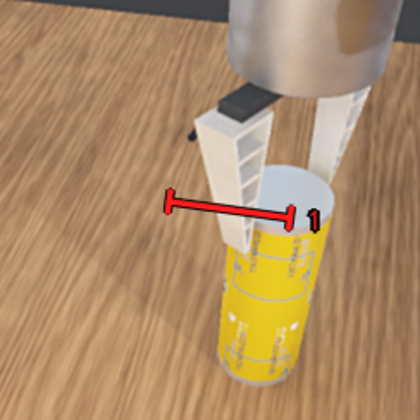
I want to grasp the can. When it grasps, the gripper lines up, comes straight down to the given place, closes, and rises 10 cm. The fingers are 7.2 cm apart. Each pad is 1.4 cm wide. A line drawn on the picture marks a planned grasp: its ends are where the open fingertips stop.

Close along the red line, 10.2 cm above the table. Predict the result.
A finger hits the can on the way in.
